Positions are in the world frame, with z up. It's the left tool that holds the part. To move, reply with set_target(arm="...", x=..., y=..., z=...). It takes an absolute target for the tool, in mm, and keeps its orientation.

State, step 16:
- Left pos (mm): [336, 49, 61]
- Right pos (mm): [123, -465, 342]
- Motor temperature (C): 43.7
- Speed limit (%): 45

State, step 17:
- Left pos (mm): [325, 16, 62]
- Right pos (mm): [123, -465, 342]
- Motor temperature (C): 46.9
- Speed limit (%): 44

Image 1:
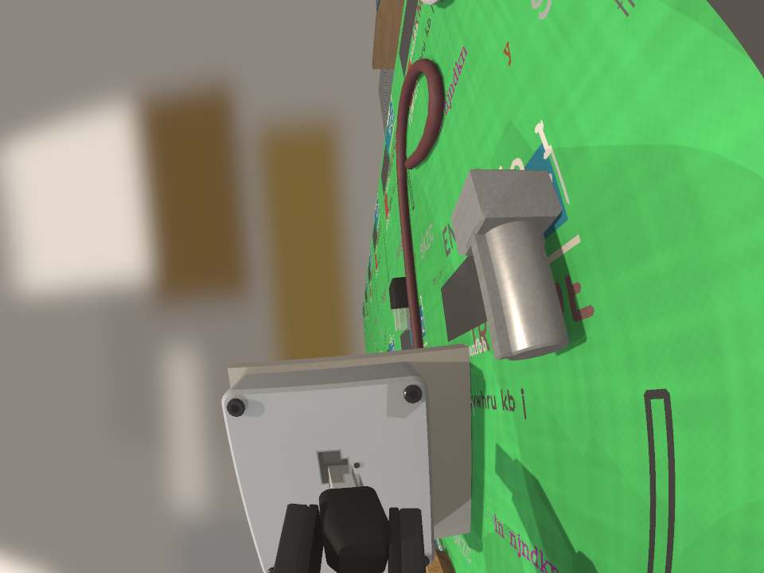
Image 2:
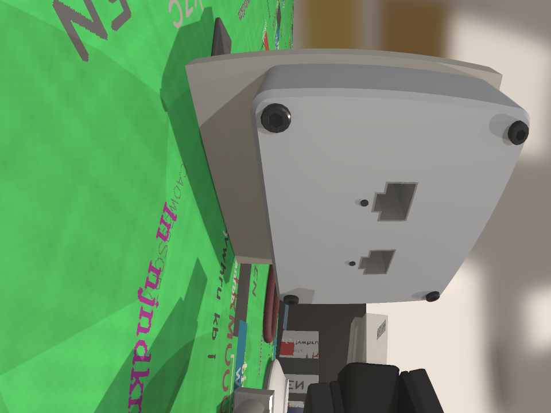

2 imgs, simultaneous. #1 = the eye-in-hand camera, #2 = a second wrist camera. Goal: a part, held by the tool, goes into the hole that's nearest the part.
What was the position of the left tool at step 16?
[336, 49, 61]
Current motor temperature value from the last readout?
46.9 C
